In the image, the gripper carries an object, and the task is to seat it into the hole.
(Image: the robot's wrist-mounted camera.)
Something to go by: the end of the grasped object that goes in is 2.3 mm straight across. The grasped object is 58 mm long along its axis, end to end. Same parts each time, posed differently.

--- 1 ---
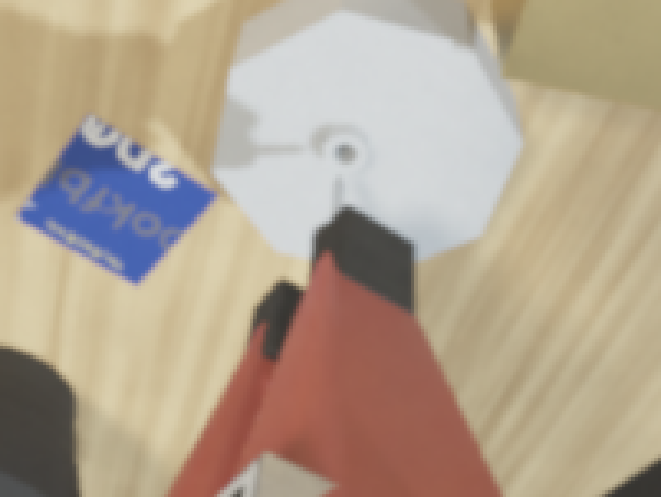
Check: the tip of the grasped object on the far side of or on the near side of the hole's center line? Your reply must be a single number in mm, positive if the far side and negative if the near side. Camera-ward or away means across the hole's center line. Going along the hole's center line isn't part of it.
+1.4
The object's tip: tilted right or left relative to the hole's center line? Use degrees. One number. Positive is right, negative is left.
-2
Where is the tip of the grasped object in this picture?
[339, 175]
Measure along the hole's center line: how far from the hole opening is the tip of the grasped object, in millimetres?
5.0 mm

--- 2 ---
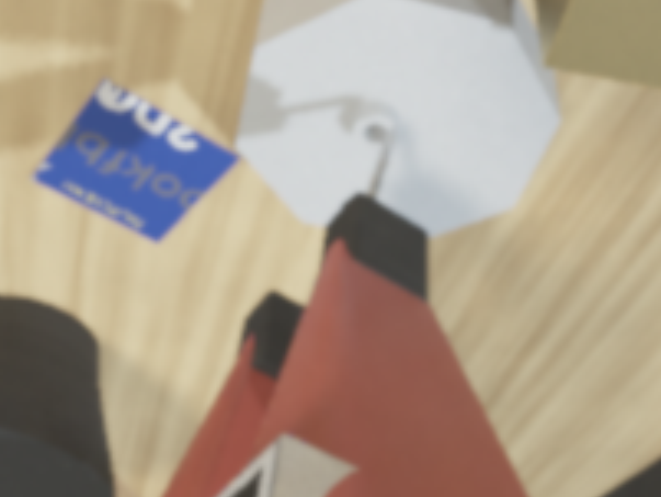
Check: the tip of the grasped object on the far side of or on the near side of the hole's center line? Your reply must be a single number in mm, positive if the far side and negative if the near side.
-5.4
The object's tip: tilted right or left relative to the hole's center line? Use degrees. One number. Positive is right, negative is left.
+14
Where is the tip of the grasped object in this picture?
[395, 123]
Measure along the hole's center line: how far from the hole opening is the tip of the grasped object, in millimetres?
3.3 mm

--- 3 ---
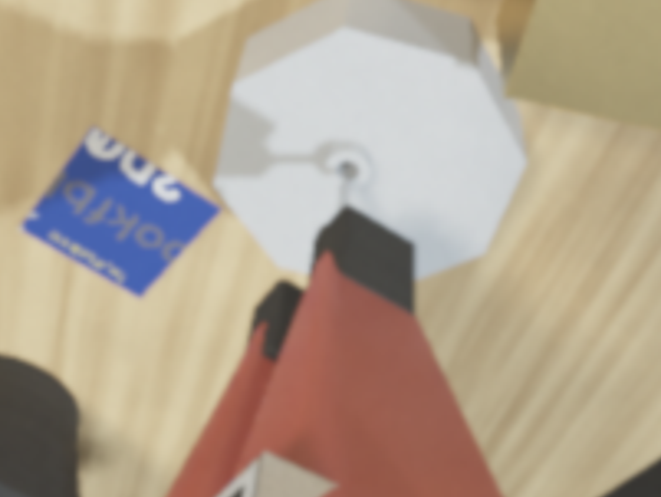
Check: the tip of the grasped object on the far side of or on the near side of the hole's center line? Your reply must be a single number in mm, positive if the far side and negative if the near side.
0.0
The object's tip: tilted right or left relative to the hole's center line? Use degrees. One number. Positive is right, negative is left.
0
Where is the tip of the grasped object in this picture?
[346, 176]
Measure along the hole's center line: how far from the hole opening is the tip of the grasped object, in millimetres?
2.0 mm

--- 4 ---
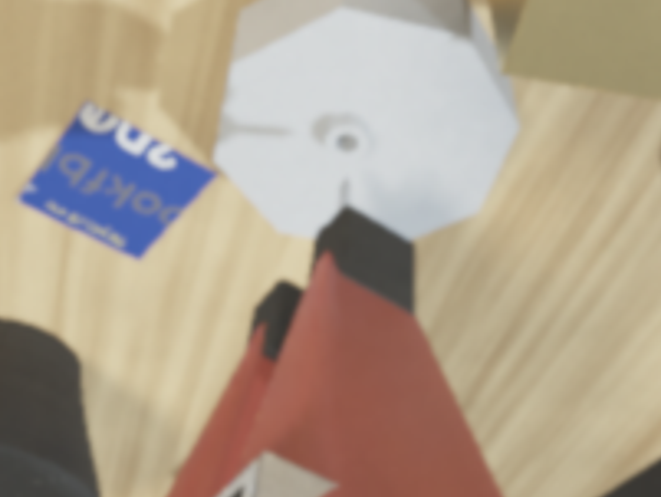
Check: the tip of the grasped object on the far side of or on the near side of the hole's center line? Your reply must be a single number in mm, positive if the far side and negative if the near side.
+0.2
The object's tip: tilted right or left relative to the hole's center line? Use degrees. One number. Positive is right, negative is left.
+4
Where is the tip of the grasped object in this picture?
[346, 176]
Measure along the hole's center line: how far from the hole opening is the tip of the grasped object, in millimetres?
9.5 mm

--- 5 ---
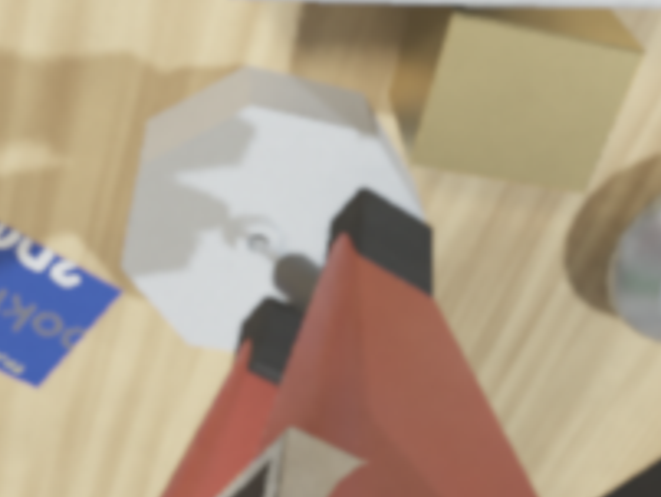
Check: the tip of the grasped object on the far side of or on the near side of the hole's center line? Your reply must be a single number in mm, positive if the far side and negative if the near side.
-1.3
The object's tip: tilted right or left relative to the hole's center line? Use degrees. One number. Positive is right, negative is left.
-22
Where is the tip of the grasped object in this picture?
[251, 238]
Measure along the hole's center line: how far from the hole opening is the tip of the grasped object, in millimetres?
0.2 mm

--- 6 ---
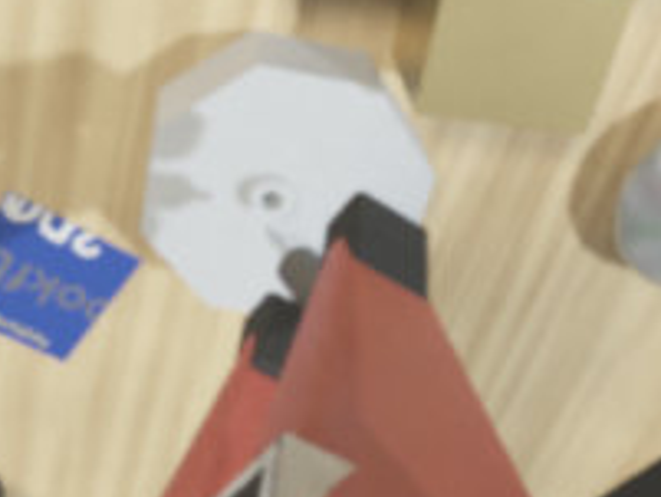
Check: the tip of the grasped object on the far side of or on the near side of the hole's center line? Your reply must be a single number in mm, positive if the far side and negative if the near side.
+0.1
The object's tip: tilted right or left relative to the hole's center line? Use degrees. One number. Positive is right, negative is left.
-16
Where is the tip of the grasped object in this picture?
[265, 226]
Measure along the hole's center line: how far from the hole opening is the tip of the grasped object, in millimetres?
9.0 mm

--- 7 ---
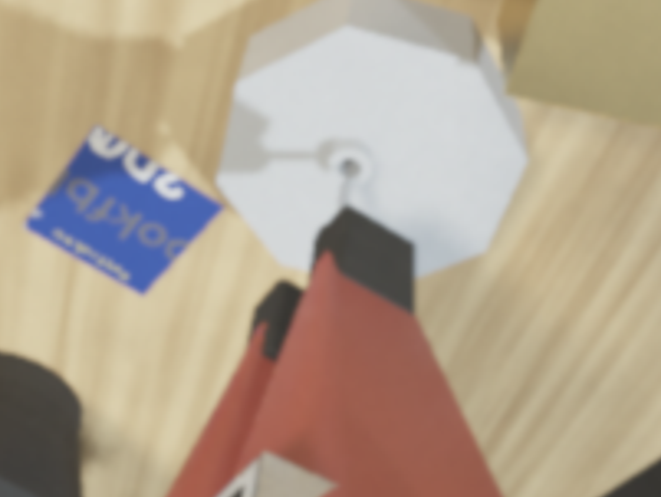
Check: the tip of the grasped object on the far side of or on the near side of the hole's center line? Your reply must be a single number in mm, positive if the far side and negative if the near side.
-0.2
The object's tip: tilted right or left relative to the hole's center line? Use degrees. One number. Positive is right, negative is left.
0
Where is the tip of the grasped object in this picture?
[346, 177]
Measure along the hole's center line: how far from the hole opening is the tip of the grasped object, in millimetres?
3.2 mm

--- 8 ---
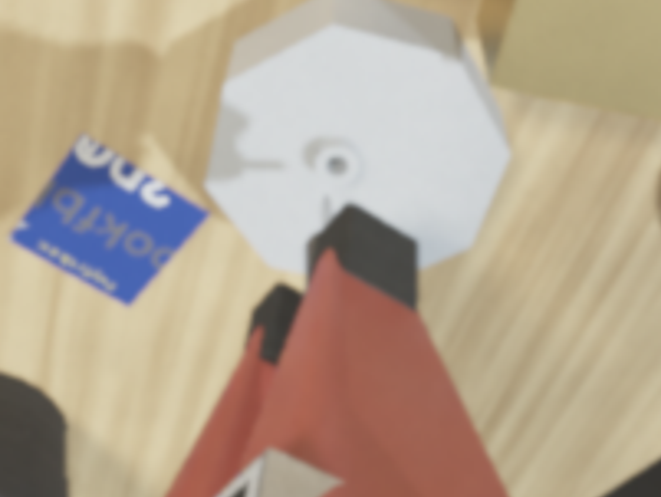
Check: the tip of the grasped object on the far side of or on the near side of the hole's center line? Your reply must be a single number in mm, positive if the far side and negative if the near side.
+2.3
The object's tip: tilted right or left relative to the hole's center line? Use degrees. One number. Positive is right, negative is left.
-4
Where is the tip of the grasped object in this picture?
[326, 194]
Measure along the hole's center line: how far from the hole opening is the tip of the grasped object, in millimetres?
6.3 mm
